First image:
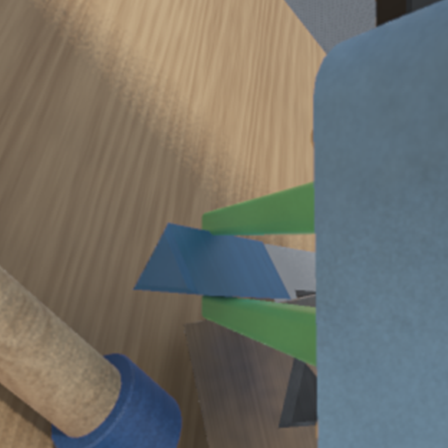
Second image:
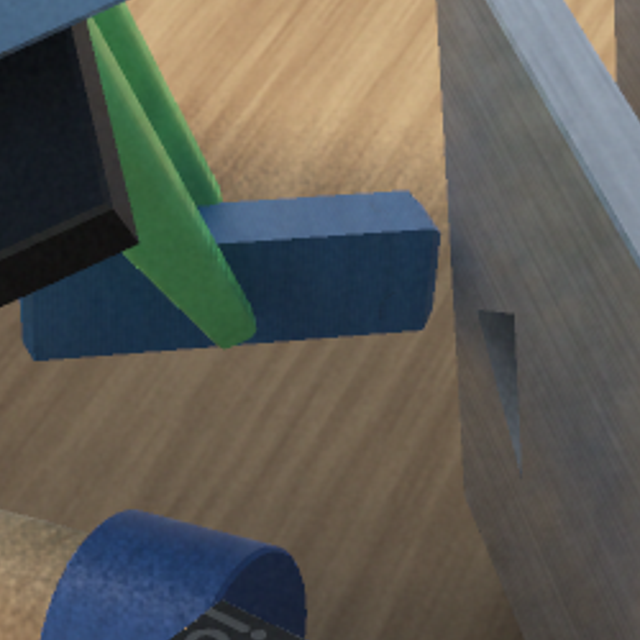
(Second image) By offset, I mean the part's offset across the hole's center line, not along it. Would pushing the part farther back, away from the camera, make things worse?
Yes
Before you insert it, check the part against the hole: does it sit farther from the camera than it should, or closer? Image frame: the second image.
Farther
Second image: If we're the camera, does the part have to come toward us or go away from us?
toward us
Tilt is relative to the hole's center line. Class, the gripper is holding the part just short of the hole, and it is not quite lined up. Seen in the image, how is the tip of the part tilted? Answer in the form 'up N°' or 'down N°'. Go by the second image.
down 6°
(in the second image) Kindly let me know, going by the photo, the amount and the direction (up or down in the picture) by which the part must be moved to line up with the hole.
Down, 13.3 mm
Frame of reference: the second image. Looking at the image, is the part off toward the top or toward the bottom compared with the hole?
It's off toward the top of the image.
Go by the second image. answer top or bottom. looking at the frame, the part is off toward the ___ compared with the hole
top
